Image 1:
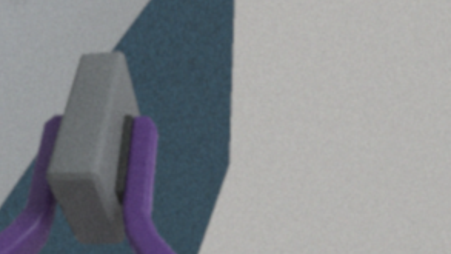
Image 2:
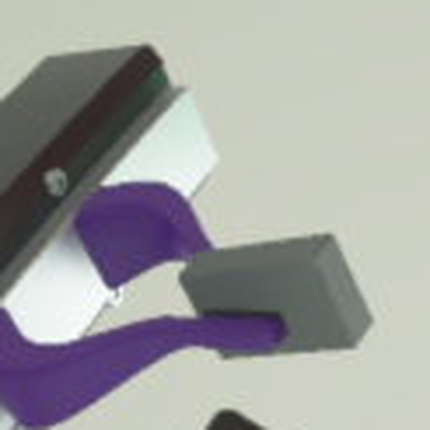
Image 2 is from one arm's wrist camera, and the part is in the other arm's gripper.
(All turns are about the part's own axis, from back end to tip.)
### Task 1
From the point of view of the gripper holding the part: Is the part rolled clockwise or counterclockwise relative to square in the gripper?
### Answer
counterclockwise
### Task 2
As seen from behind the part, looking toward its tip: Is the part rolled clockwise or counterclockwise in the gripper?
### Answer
counterclockwise
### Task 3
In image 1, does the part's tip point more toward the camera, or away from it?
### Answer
away
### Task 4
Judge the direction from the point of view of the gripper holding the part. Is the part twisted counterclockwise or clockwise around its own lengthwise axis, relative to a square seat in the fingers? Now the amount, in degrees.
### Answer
counterclockwise, 5°
